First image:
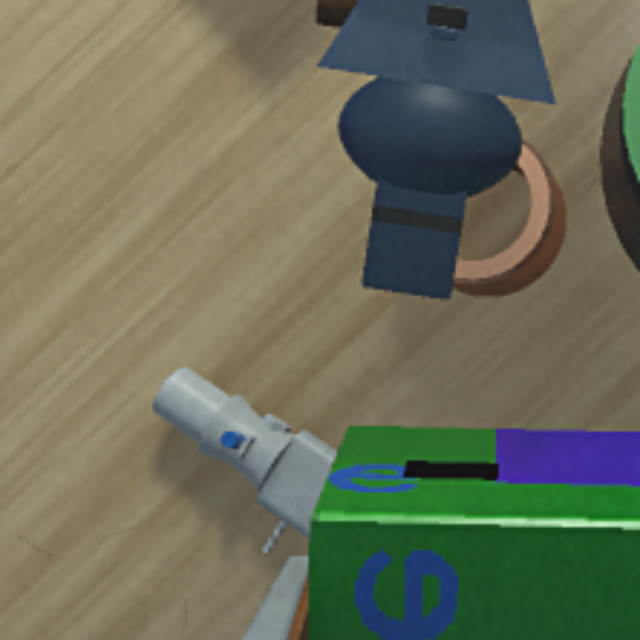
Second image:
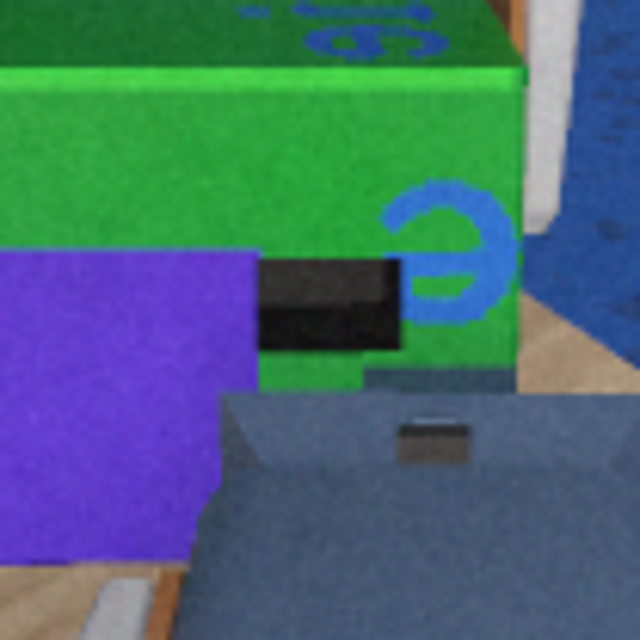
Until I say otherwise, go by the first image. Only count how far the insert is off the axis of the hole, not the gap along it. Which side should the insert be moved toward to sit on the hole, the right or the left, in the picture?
right

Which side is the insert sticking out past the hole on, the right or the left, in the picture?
left

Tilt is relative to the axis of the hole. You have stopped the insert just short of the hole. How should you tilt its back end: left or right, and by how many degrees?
Left, 8°

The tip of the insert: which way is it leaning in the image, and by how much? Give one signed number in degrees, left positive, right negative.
8°

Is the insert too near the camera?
No
